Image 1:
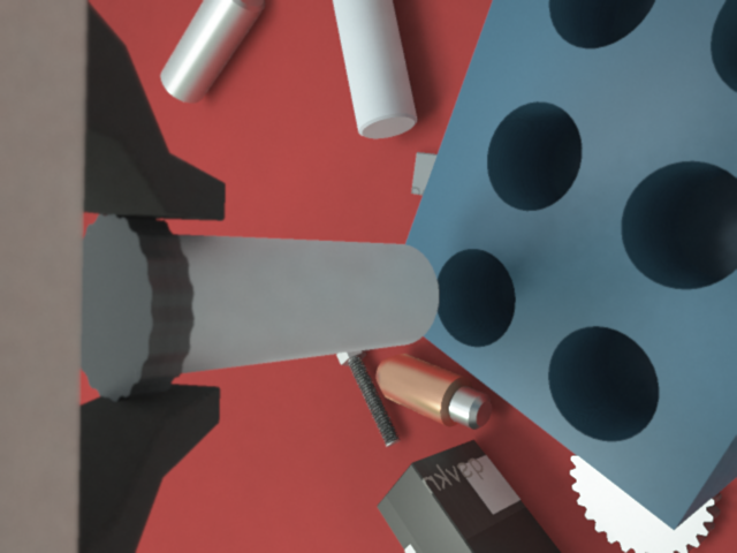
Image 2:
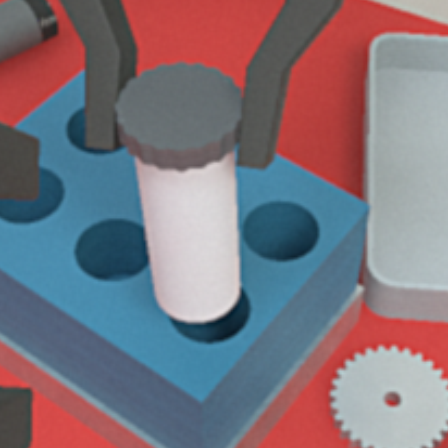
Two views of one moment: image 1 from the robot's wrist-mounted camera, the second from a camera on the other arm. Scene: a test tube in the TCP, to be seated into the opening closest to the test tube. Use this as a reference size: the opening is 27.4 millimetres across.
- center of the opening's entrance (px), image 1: (473, 297)
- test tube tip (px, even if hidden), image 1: (401, 294)
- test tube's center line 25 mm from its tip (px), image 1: (331, 297)
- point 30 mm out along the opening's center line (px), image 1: (399, 306)
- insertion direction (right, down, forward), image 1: [0.72, -0.04, 0.70]
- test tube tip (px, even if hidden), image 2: (197, 289)
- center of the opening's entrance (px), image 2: (209, 308)
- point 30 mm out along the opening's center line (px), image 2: (208, 254)
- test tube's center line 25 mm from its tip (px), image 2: (192, 238)
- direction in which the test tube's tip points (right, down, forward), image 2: [0.00, 0.63, 0.77]
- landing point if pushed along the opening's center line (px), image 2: (199, 326)
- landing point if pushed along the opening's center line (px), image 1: (451, 289)
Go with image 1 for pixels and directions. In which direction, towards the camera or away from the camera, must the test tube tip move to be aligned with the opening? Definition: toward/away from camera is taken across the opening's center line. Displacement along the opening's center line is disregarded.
towards
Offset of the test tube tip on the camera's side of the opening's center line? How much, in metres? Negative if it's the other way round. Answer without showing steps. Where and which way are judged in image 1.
-0.0070
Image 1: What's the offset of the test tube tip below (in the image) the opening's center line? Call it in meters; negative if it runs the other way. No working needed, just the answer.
-0.0030
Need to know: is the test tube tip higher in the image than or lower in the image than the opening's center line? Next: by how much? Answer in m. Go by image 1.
0.0030 m higher
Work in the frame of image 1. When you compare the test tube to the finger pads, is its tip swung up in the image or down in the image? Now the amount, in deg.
0°
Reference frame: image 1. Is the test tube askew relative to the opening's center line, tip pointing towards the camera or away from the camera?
away
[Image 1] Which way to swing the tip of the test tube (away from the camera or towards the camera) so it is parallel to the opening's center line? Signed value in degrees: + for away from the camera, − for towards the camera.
-2
